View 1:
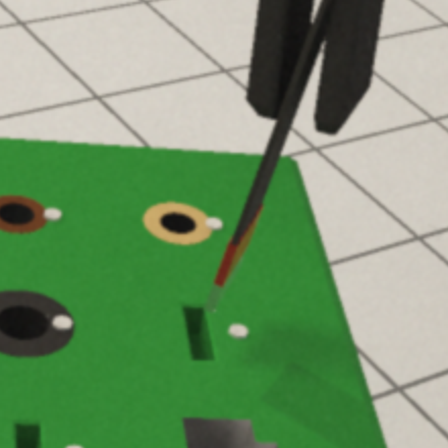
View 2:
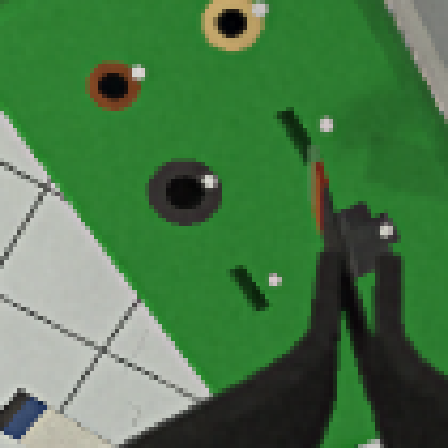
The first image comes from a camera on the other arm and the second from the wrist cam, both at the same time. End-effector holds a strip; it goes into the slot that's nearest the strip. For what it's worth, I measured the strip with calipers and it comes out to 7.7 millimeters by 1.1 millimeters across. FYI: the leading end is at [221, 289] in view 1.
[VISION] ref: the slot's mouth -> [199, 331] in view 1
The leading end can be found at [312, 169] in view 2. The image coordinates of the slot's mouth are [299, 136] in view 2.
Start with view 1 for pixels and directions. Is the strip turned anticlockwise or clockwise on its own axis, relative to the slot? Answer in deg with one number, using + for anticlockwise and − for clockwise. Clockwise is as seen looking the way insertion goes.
-28.4
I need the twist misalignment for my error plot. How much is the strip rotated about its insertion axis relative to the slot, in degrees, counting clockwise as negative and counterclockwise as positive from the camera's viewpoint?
-28.4°
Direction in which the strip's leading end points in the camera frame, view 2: [-0.19, -0.71, 0.67]
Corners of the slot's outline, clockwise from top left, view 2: [277, 115], [292, 108], [321, 158], [306, 164]
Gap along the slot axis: 7.4 mm
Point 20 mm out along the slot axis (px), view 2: [299, 203]
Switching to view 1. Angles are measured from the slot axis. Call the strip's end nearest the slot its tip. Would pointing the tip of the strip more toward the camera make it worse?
No
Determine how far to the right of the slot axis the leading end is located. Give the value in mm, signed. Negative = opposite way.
1.5
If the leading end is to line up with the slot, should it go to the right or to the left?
Left
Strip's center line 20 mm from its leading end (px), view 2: [337, 255]
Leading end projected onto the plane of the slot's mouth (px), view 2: [312, 146]
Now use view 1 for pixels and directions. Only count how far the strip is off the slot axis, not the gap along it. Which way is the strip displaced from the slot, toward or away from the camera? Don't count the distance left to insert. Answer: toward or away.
toward
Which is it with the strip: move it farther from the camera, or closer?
Move it farther from the camera, 1.9 mm.
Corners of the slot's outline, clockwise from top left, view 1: [183, 304], [204, 305], [215, 359], [193, 358]
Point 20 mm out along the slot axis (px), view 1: [229, 179]
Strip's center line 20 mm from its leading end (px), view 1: [273, 152]
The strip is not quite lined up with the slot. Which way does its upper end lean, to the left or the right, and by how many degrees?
To the right, 6.6°
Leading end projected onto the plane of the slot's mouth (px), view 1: [210, 344]
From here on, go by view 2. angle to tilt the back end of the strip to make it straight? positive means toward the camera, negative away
+6.1°
